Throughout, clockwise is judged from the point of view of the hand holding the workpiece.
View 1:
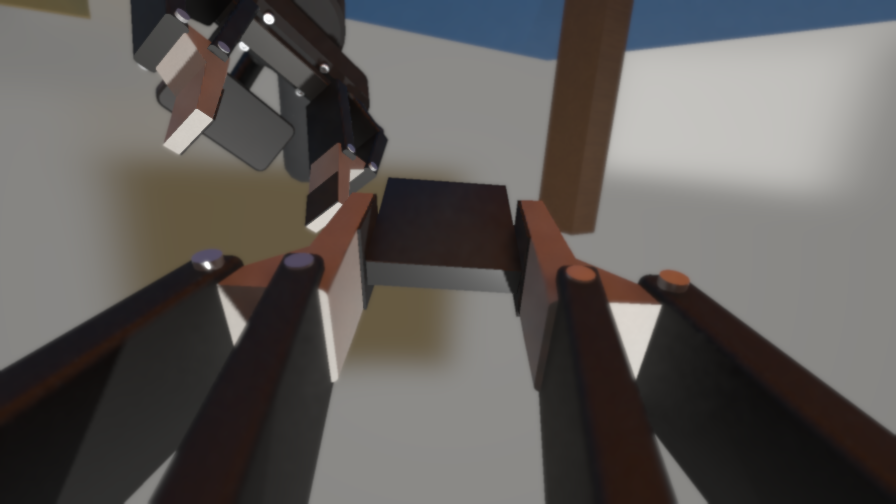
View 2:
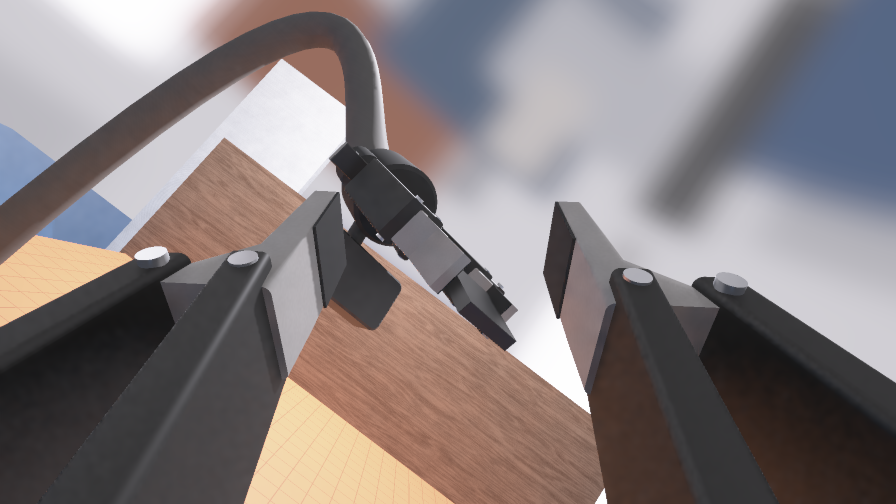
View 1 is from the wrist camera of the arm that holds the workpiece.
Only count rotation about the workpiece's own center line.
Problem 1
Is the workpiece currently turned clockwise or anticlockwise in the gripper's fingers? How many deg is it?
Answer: Clockwise, 2 degrees
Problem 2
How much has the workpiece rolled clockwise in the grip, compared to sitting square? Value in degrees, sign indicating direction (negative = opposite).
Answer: +2
